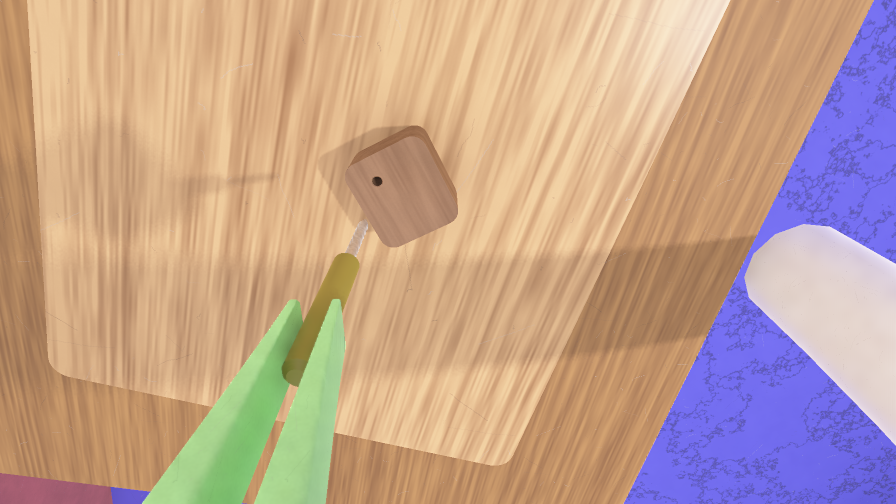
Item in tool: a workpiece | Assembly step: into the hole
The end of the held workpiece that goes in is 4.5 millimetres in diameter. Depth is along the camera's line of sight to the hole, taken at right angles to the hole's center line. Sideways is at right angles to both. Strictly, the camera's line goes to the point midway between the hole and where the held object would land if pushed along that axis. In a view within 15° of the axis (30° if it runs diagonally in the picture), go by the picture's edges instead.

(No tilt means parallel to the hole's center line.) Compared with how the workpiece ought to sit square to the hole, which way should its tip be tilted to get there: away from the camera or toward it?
Away from the camera
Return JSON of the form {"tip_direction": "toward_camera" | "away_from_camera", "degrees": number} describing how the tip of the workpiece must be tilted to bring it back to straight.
{"tip_direction": "away_from_camera", "degrees": 3.1}
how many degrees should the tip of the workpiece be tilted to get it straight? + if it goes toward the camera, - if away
-3.1°
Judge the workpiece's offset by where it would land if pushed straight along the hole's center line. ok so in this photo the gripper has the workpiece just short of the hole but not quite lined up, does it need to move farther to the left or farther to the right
farther to the left
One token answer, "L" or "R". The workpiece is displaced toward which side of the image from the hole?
R
